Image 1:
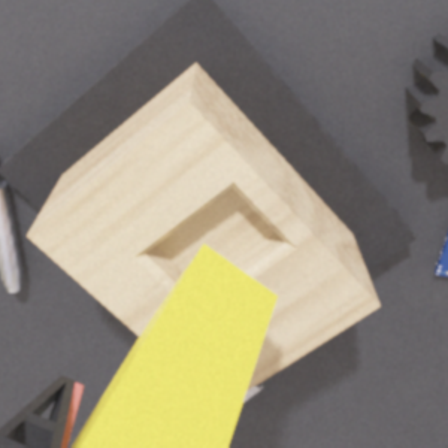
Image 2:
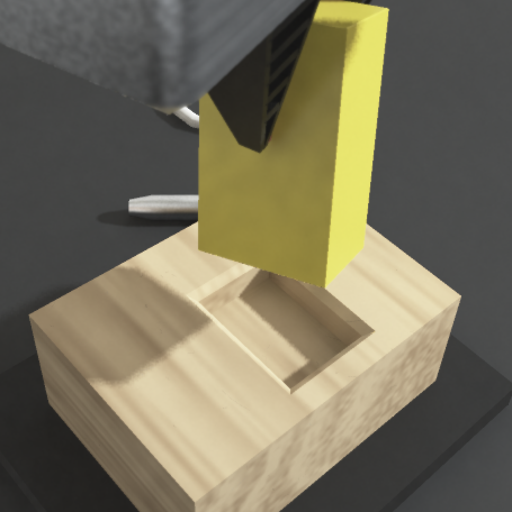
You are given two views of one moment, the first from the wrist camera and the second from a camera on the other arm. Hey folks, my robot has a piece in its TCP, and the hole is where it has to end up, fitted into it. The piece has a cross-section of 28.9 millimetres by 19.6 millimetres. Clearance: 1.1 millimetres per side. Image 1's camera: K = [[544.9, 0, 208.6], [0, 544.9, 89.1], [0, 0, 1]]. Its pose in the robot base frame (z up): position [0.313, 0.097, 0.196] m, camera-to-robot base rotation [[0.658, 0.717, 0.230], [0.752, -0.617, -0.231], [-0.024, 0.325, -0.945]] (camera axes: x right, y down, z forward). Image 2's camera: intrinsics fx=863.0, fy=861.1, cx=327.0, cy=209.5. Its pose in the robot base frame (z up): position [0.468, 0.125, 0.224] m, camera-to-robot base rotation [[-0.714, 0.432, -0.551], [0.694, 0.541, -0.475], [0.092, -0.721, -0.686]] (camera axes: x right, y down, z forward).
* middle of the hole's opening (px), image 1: [214, 253]
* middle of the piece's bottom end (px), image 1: [210, 308]
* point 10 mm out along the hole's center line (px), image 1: [214, 277]
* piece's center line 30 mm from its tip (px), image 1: [157, 417]
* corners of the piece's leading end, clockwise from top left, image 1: [204, 242], [278, 295], [216, 368], [150, 319]
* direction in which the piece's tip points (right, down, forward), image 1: [0.33, -0.30, 0.89]
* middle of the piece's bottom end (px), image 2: [282, 249]
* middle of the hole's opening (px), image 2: [280, 313]
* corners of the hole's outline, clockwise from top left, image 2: [198, 296], [270, 251], [363, 330], [290, 383]
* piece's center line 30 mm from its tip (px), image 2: [290, 114]
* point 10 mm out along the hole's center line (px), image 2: [282, 283]
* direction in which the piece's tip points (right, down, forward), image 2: [-0.07, 0.90, 0.43]
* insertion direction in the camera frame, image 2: [-0.09, 0.72, 0.69]
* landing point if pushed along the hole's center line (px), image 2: [277, 310]
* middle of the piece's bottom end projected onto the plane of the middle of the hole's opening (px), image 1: [212, 255]
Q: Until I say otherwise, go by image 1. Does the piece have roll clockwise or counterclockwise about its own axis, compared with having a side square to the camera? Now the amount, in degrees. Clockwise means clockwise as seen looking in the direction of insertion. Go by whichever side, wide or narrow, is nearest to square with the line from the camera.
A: clockwise, 8°
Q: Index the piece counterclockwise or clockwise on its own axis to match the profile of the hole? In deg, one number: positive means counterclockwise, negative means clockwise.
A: -20
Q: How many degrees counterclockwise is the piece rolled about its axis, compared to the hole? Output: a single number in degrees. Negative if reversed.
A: 20
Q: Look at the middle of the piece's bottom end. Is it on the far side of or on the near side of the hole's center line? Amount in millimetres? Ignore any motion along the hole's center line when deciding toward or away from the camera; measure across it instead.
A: far side, 1 mm
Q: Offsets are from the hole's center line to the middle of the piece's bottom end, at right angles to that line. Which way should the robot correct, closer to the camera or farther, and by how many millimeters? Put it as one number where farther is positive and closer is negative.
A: -1 mm
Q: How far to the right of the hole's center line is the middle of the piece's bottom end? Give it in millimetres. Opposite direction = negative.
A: -1
